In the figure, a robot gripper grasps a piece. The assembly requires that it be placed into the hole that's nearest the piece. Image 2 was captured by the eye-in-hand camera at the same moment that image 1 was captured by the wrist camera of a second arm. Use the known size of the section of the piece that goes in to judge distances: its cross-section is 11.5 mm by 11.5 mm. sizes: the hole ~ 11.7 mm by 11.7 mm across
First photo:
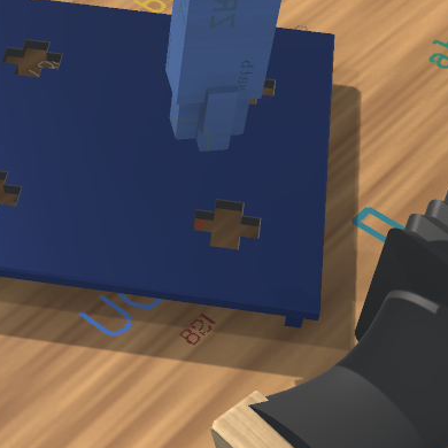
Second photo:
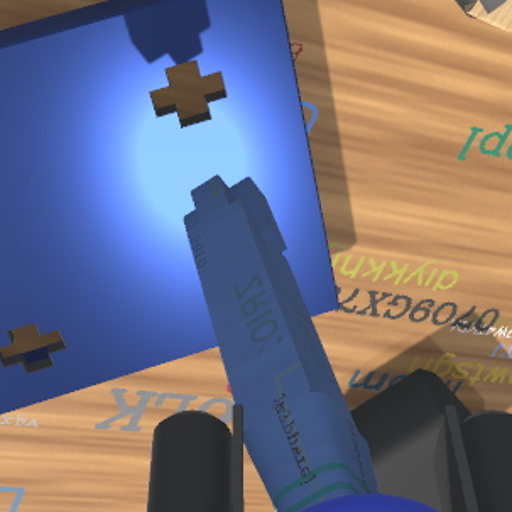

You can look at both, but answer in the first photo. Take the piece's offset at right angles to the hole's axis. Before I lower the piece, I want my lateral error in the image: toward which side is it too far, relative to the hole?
The left.

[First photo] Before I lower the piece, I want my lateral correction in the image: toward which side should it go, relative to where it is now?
The right.

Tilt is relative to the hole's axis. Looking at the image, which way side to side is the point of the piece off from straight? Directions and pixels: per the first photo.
Left

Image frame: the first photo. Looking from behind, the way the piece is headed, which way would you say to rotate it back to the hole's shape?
Clockwise.

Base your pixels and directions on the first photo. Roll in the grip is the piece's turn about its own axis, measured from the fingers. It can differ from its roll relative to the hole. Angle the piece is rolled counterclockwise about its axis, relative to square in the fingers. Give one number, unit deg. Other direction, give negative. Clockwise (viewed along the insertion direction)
31
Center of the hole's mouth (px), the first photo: [227, 223]
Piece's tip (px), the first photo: [206, 127]
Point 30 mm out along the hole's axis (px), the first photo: [247, 91]
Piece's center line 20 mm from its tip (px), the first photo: [222, 26]
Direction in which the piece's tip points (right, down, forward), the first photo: [-0.06, 0.59, 0.80]
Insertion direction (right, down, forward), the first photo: [-0.03, 0.61, 0.79]
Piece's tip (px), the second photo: [223, 205]
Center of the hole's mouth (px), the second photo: [188, 94]
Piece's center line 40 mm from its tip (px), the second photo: [302, 430]
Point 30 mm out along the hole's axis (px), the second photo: [228, 213]
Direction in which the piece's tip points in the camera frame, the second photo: [-0.22, -0.47, 0.85]
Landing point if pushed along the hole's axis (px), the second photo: [196, 122]
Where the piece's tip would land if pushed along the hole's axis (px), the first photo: [194, 219]
